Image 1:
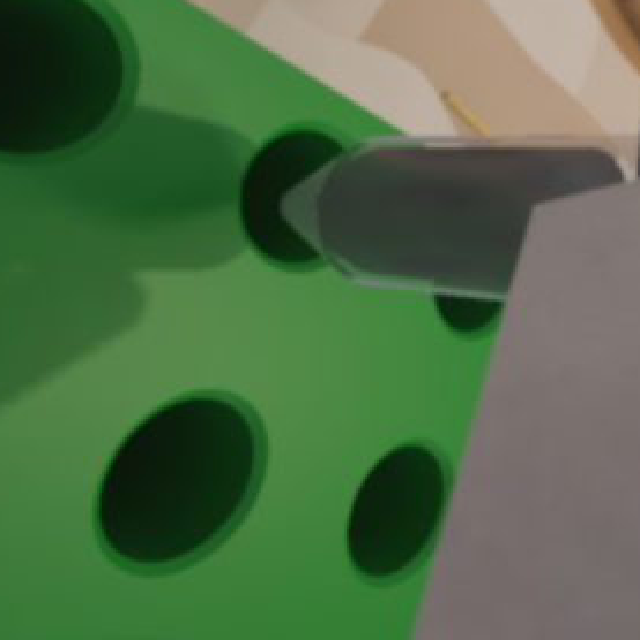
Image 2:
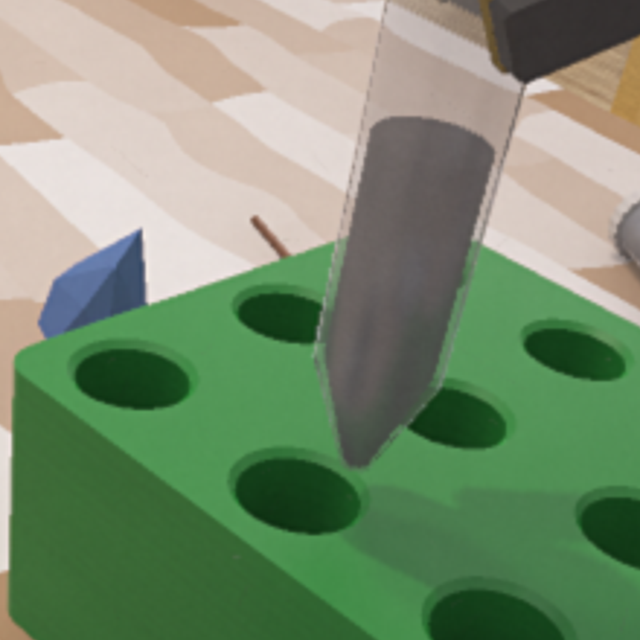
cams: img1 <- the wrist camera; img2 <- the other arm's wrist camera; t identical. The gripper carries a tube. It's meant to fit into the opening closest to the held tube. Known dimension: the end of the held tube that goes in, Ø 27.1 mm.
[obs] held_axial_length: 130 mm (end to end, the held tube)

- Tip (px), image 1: (296, 205)
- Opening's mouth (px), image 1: (309, 196)
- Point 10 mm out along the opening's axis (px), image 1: (340, 197)
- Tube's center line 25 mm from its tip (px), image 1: (384, 210)
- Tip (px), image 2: (355, 462)
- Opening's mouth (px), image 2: (299, 488)
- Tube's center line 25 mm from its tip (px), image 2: (379, 363)
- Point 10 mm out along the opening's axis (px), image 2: (306, 452)
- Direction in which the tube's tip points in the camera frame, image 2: [-0.13, 0.75, 0.65]
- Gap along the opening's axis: 10.6 mm
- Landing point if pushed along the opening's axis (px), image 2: (345, 501)
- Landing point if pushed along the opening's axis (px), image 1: (262, 204)
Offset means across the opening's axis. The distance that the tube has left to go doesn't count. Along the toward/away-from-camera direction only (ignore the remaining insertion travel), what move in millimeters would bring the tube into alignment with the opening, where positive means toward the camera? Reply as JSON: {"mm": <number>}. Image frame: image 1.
{"mm": -10.6}
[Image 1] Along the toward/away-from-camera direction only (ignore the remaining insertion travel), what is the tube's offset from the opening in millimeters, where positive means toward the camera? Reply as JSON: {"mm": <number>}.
{"mm": 10.6}
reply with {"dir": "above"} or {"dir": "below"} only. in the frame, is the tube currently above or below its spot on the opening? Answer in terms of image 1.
{"dir": "below"}
